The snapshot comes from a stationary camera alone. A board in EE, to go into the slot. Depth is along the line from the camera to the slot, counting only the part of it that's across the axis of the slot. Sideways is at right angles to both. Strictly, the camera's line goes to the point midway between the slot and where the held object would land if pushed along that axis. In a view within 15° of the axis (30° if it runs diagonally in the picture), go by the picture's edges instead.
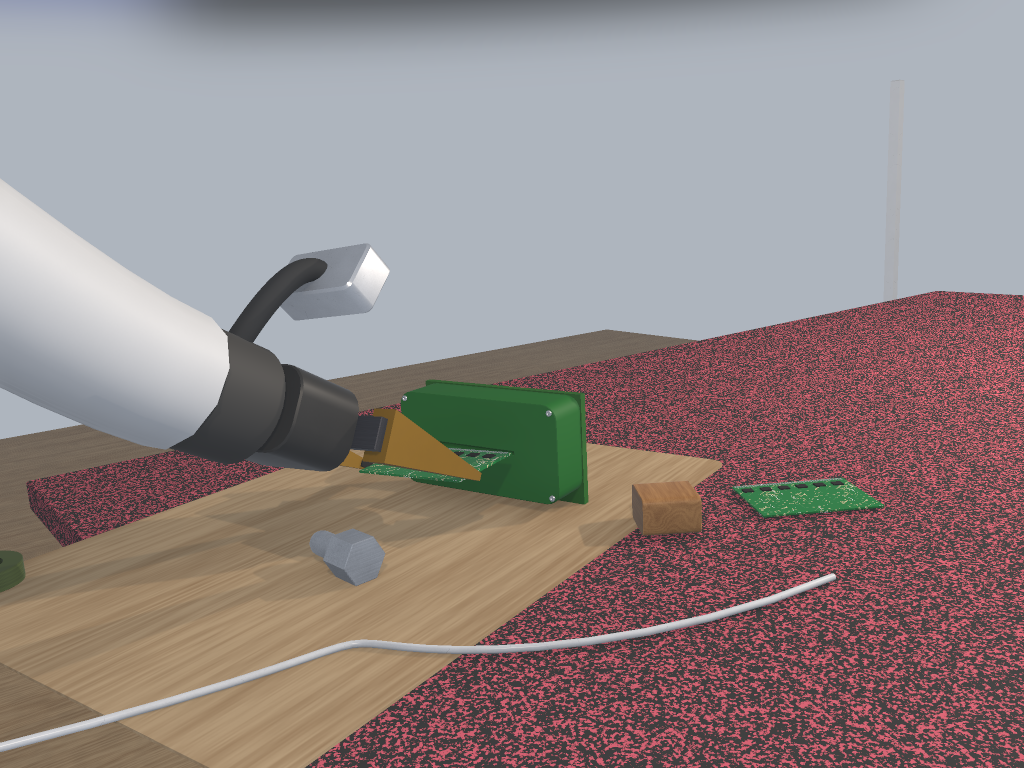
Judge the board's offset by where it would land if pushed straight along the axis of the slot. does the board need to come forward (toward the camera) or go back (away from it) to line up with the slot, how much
back, 6.8 mm
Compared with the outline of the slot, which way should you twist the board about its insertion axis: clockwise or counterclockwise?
Twist it clockwise.
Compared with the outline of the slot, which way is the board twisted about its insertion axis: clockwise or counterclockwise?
It's twisted counterclockwise.
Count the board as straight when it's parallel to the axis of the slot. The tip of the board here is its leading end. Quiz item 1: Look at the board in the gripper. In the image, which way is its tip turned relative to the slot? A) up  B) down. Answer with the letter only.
A
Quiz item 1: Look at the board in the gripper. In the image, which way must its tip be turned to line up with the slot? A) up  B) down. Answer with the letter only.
B
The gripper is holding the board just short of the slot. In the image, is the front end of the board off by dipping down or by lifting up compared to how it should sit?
up
